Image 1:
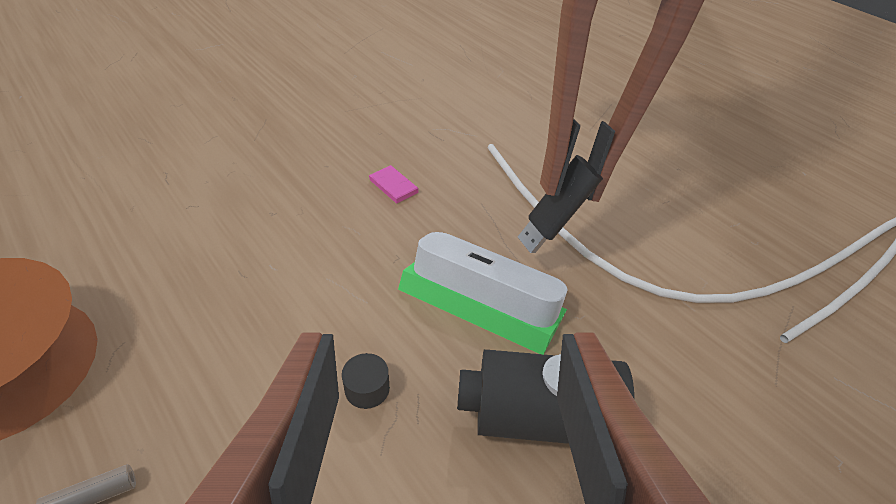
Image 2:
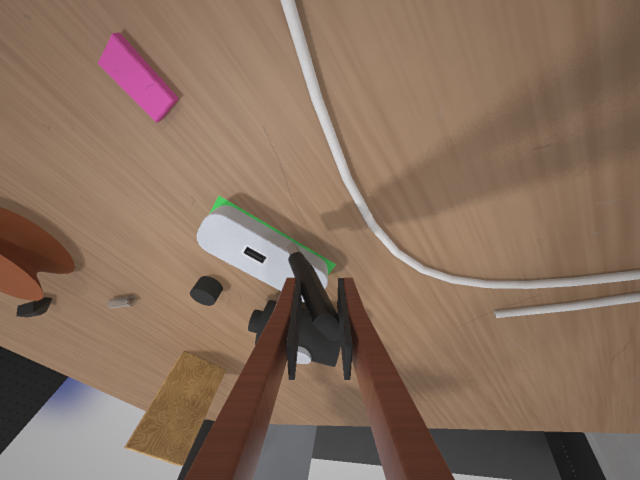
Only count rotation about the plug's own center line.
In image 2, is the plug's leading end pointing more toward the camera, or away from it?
Away
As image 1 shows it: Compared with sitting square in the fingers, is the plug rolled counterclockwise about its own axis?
Yes
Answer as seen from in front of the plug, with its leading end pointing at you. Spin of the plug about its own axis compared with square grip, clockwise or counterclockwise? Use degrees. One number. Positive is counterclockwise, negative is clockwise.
-30
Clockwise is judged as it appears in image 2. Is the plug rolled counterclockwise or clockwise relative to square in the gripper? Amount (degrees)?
30° counterclockwise
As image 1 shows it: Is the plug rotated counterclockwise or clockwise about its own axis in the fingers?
Counterclockwise
